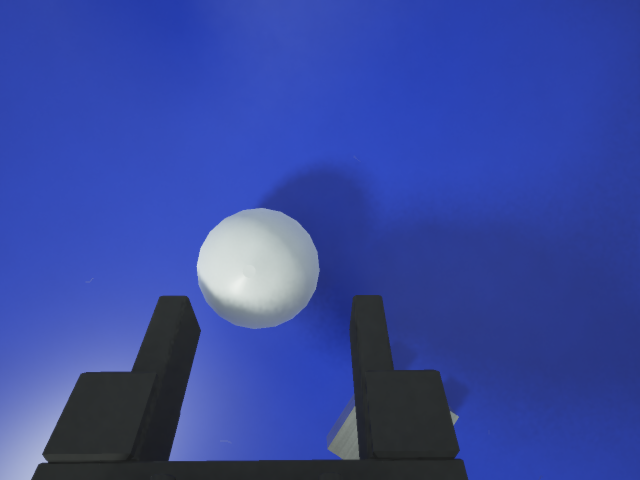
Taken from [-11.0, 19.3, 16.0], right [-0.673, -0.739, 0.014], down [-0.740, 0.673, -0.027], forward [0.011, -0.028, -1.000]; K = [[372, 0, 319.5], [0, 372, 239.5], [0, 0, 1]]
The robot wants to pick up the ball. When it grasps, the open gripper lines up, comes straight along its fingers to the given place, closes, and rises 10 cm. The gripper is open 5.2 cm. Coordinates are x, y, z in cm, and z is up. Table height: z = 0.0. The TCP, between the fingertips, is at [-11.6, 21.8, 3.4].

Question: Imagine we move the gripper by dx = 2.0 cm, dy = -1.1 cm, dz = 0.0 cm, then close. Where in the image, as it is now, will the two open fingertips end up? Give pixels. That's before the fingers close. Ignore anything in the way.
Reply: [180, 249] and [334, 248]

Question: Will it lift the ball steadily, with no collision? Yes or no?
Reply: Yes

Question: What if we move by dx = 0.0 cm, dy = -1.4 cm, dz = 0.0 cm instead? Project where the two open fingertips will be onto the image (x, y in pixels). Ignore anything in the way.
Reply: [227, 285] and [381, 284]

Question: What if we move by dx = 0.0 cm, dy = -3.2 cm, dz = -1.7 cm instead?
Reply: [272, 249] and [407, 249]

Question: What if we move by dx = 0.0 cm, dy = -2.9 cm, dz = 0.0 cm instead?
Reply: [259, 256] and [413, 255]

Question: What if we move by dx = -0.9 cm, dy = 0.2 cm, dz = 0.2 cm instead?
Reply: [207, 339] and [364, 338]

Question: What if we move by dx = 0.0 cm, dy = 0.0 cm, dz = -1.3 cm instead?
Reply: [207, 307] and [347, 307]
